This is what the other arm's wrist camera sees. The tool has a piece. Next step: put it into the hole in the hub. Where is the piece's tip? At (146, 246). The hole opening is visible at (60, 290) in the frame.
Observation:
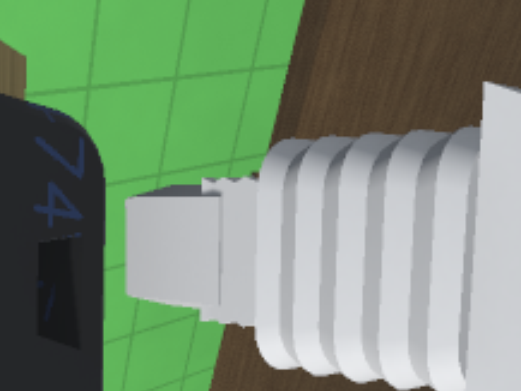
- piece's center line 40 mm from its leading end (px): (453, 261)
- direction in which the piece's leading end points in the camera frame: [-0.69, -0.14, 0.71]
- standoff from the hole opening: 12.1 mm
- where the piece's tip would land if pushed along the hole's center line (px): (79, 255)

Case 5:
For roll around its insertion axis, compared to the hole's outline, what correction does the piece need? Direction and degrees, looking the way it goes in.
Clockwise 8°

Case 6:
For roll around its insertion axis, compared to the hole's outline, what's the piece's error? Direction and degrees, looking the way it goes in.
Counterclockwise 8°

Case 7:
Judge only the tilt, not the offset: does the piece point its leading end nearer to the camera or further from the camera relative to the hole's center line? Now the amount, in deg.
further, 4 degrees

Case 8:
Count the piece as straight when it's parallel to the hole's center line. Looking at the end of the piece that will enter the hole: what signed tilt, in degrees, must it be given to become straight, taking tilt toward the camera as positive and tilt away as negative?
4°

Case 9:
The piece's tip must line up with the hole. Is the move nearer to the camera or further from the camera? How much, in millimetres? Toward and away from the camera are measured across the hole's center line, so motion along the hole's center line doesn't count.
nearer, 3.8 mm

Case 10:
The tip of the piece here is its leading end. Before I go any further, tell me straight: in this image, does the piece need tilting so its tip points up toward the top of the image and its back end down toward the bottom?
No

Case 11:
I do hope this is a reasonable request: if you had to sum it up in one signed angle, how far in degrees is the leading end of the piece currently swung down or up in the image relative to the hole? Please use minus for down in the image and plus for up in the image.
+7°

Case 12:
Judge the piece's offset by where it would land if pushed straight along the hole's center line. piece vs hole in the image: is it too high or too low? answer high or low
high

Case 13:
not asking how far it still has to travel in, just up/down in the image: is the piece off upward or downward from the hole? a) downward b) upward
b
